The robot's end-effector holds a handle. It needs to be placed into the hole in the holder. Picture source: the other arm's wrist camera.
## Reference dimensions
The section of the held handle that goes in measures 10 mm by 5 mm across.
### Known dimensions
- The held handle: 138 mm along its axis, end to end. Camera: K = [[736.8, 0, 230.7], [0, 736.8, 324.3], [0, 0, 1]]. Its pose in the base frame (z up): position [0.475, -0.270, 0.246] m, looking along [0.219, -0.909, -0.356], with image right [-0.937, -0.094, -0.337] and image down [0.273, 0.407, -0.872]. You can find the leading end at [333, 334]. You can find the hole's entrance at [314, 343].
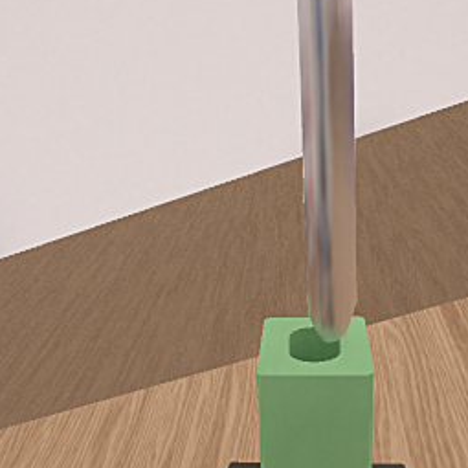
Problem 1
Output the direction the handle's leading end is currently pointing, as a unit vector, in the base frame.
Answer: [0.27, 0.06, -0.96]
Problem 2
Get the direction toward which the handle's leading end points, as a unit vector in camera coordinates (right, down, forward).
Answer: [0.07, 0.94, 0.34]
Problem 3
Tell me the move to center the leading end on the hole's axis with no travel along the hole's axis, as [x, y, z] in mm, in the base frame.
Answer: [2.6, -3.2, 0.7]
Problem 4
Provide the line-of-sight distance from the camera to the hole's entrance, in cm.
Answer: 11.0 cm
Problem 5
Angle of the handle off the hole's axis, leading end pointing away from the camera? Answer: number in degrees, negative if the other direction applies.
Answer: -2
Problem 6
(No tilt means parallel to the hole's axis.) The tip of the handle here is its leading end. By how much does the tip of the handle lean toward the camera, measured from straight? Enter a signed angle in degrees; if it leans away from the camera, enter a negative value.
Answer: 2°
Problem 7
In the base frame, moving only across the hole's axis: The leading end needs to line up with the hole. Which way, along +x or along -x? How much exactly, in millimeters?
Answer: 2.6 mm +x
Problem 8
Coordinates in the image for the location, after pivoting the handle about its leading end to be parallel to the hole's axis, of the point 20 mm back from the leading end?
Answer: [333, 194]
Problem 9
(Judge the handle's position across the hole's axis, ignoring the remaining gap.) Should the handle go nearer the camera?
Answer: No
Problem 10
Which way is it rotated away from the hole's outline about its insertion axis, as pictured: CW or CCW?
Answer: CW
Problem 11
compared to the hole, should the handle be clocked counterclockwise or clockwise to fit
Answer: counterclockwise
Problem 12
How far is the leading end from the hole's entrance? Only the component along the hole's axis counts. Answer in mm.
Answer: 2.9 mm
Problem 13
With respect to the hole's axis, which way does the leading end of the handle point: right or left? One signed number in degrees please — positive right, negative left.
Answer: 1
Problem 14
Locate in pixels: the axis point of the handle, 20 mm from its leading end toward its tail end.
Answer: [330, 193]
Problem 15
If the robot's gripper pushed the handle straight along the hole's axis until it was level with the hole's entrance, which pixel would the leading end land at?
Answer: [333, 352]
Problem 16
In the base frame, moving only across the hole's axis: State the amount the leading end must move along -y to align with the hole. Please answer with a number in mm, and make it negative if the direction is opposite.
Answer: 3.2
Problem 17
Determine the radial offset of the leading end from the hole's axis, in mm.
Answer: 4.2
